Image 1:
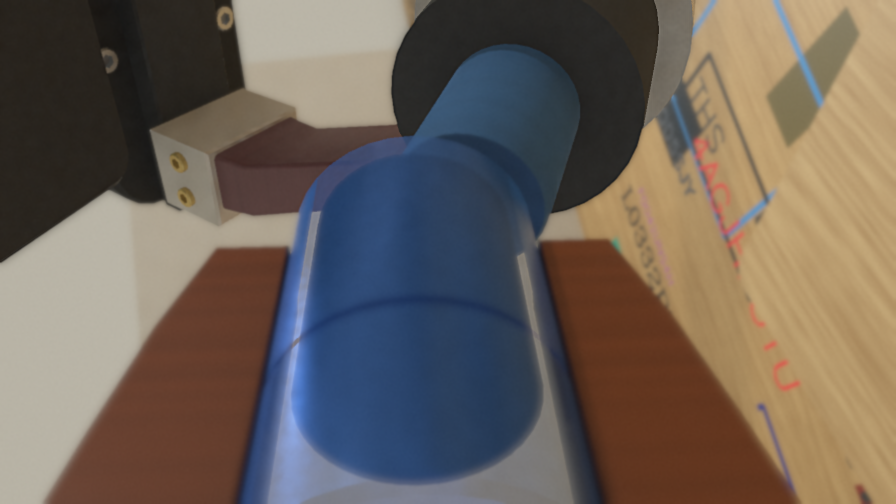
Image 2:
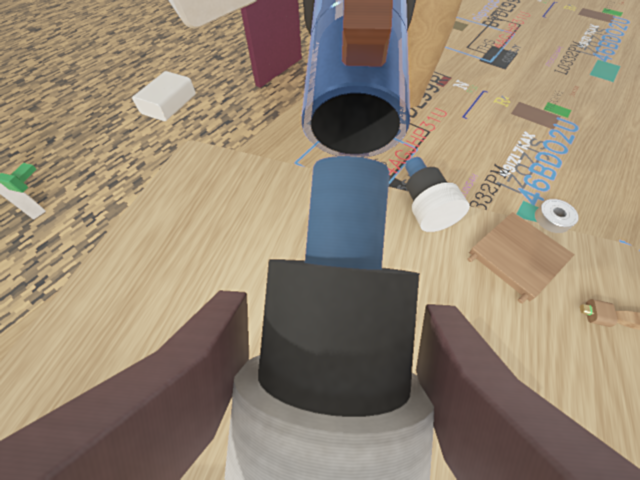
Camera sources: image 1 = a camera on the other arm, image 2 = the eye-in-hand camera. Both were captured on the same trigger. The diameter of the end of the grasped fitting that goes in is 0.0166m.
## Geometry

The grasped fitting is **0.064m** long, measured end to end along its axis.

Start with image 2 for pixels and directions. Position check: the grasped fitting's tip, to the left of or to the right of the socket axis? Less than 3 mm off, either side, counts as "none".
none

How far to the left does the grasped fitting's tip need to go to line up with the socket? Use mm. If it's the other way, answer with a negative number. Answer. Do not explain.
0

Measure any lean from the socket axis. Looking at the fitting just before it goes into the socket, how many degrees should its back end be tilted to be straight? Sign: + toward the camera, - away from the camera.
+19°

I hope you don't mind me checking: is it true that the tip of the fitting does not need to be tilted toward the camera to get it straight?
Yes

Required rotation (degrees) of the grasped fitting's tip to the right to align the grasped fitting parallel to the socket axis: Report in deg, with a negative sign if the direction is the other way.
-2

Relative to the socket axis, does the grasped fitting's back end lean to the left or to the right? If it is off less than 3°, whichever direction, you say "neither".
neither

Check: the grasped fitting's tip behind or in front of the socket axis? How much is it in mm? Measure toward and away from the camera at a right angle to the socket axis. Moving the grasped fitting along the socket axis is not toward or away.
Behind, 6 mm
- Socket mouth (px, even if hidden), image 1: (414, 238)
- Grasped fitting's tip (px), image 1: (468, 202)
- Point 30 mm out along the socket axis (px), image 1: (411, 103)
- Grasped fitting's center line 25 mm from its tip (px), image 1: (518, 96)
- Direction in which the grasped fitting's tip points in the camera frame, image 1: [-0.27, 0.59, -0.76]
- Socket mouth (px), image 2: (354, 127)
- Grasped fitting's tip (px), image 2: (351, 167)
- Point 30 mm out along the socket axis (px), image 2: (348, 266)
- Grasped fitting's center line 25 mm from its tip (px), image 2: (341, 282)
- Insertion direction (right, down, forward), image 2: [0.07, -0.93, 0.35]
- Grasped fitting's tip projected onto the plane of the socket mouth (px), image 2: (352, 144)
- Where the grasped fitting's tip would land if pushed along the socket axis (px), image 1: (472, 235)

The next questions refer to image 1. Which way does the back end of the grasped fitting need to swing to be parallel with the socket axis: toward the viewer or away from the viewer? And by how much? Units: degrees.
Away, 1°
